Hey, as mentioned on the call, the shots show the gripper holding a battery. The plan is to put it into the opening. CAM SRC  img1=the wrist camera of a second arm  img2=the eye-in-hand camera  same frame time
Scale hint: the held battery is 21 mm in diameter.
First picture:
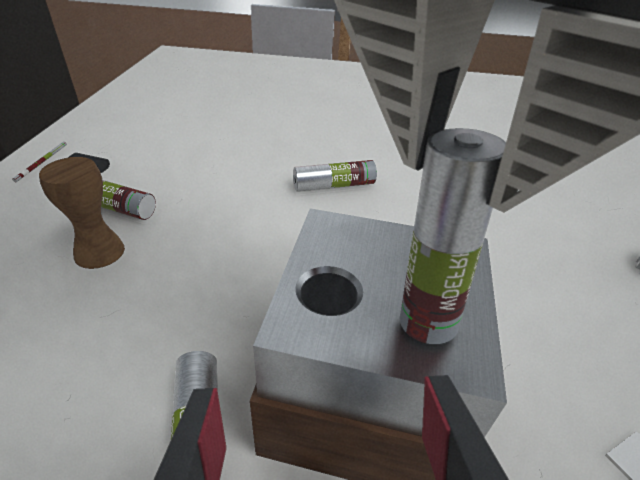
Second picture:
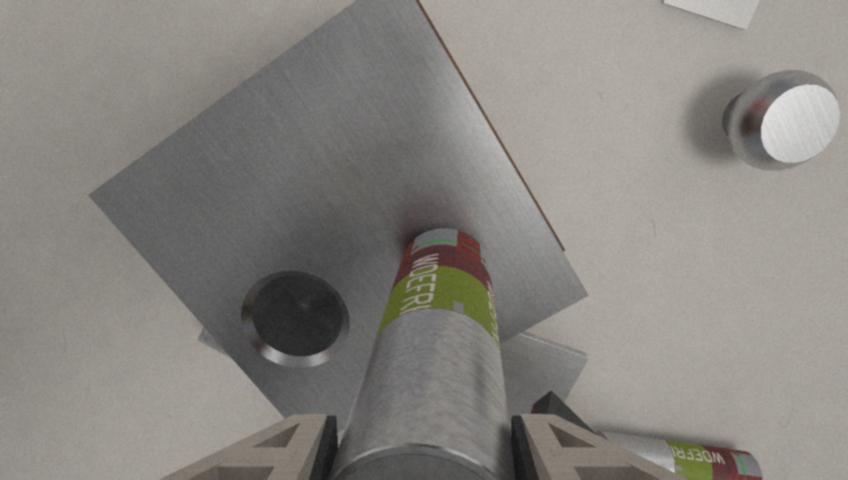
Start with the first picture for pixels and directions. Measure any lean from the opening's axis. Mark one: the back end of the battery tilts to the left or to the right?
left
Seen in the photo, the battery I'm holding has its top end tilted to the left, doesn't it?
Yes
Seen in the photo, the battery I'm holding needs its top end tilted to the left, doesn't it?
No
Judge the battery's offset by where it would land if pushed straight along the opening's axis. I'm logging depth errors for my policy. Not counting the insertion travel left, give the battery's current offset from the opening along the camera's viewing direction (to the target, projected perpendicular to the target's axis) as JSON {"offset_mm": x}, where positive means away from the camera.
{"offset_mm": -6.6}
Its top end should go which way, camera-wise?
Toward the camera.
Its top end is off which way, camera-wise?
Away from the camera.
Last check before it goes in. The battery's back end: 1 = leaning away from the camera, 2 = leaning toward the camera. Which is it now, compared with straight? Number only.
1
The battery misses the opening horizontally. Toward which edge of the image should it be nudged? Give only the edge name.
left
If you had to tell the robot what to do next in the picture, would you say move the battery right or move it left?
I'd say move it left.
